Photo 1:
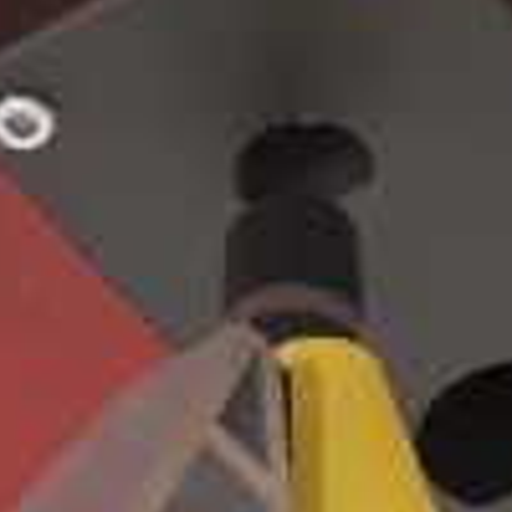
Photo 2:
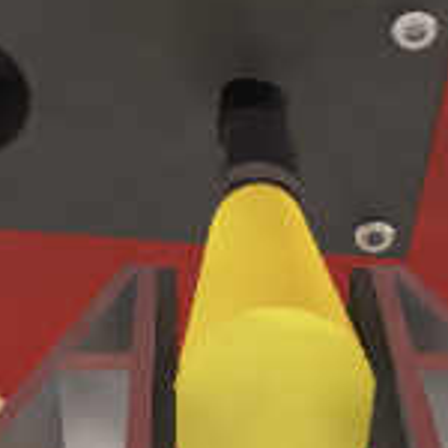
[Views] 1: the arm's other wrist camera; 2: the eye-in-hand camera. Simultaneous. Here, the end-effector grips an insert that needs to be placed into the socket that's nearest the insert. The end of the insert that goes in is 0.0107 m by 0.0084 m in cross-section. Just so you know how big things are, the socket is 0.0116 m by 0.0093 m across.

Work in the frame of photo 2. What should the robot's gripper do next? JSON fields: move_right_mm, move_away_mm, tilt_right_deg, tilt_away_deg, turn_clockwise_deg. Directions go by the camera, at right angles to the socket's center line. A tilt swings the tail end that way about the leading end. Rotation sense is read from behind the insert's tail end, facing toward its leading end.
{"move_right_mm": -0.2, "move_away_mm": 1.4, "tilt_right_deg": -2, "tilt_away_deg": 1, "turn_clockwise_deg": 4}
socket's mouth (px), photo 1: [305, 176]
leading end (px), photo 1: [293, 241]
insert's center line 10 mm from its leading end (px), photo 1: [292, 336]
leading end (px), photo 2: [249, 142]
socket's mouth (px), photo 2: [247, 117]
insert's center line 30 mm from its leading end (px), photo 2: [267, 346]
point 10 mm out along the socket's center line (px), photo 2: [248, 170]
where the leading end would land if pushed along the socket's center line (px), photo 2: [248, 108]
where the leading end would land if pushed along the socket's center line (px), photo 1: [291, 183]
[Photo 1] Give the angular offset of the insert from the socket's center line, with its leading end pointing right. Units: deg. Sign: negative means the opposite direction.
2.1
